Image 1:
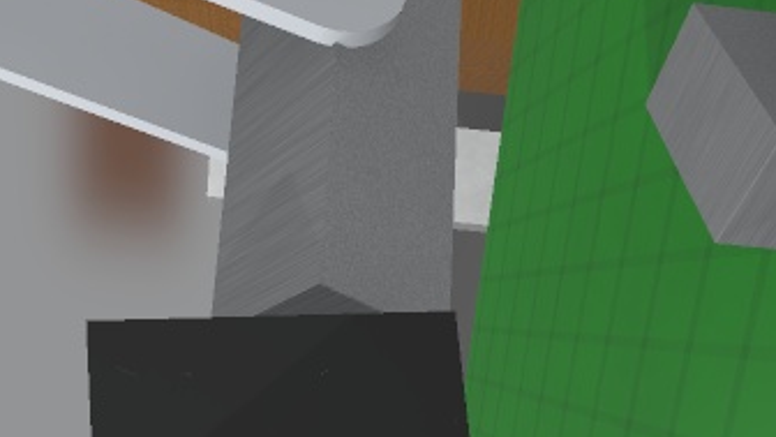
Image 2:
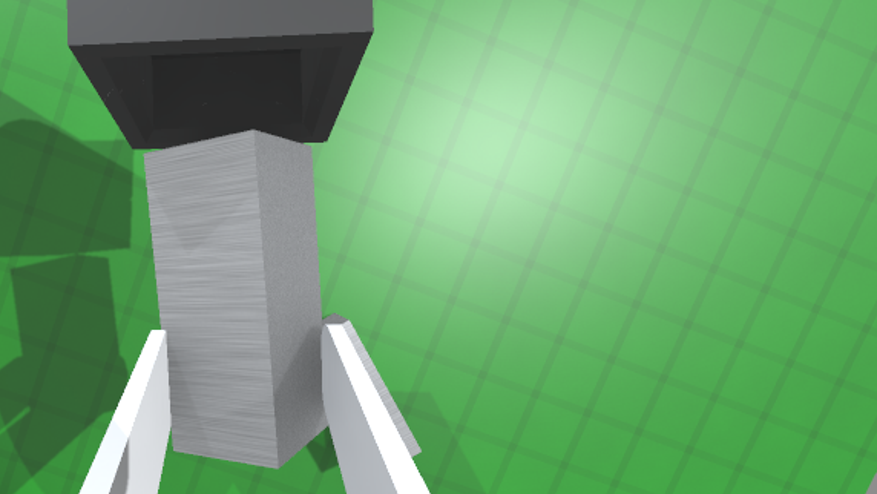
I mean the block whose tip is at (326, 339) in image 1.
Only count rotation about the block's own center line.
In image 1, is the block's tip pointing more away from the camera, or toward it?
Toward
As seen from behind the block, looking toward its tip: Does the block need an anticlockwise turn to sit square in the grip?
No
